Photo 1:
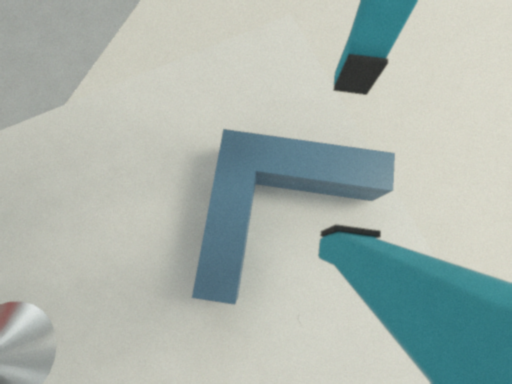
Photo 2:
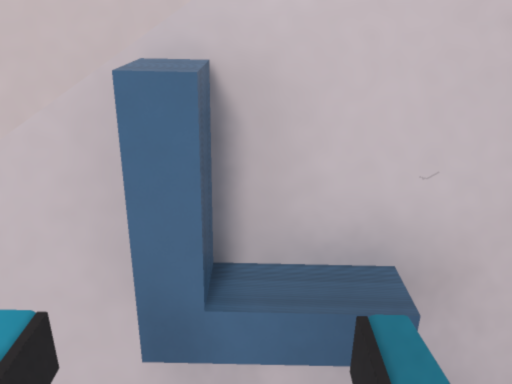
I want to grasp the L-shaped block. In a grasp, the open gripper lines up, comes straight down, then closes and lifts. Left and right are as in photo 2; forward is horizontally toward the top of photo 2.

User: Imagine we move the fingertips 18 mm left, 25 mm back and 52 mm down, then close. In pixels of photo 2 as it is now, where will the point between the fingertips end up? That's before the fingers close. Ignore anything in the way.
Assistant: (170, 291)

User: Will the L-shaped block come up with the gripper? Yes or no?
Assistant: No

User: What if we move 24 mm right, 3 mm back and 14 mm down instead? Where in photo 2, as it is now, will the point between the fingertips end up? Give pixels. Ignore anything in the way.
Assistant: (315, 310)

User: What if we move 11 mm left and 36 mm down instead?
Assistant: (179, 247)

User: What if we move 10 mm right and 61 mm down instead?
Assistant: (255, 209)

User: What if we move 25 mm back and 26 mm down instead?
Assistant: (218, 347)

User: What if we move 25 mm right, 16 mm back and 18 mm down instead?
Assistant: (317, 341)

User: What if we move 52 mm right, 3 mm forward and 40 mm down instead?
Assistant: (410, 230)
